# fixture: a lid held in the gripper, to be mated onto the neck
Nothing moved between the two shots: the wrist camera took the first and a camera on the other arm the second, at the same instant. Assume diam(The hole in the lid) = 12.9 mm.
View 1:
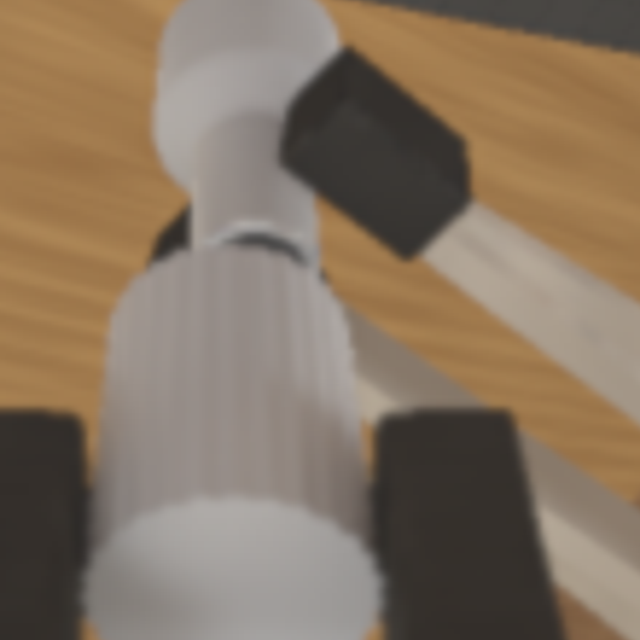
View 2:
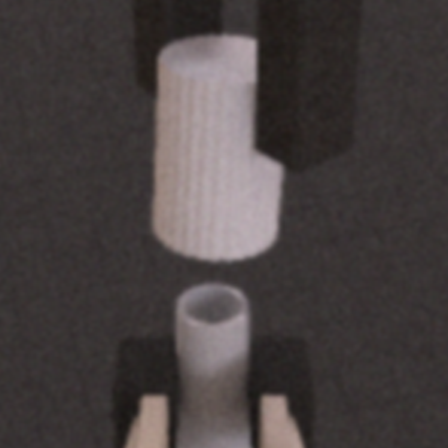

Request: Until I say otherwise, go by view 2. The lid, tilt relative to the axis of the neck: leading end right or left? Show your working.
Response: Leading end at (214,228)
20 mm back along its center line: (222,109)
If it were straight, that would be at (214,111)
The difference has a component of 7.7 px right
At about 6.91 px/mm, that's 7.7 / 6.91 = 1.1 mm
Its back end leans asin(1.1 / 20) = 3° that way, so its leading end points left
Final answer: left
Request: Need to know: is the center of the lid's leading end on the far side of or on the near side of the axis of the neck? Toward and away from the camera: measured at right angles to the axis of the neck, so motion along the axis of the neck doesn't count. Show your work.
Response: View 2: leading end at (214,228), neck at (212,304)
View 1: leading end at (228,343), neck at (255,275)
Let g be the gap along the axis, d the offset away from view 2's camera, and s the offset to the right in view 2
s ≈ 0.4 mm
In view 2 it looks 11.6 mm out along the axis: 0.81 g + 0.59 d = 11.6
In view 1 it looks 5.3 mm out along the axis: 0.62 g - 0.52 d - 0.59 s = 5.3
Solving: g = 11.8 mm, d = 3.4 mm
Final answer: far side
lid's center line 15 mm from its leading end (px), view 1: (229,470)
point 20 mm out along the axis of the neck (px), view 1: (260,437)
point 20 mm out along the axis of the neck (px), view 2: (212,194)
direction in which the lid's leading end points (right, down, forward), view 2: [-0.03, 0.88, 0.47]
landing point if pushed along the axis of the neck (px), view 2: (215,292)
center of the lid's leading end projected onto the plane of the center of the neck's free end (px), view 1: (228,252)
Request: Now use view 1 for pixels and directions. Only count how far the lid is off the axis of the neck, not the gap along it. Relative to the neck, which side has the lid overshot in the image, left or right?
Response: Left
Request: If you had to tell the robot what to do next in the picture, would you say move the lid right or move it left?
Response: I'd say move it right.
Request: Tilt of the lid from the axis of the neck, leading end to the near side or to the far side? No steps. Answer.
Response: far side
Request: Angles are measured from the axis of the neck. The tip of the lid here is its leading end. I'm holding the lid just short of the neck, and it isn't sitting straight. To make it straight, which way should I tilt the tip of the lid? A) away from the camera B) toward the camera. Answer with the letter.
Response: B
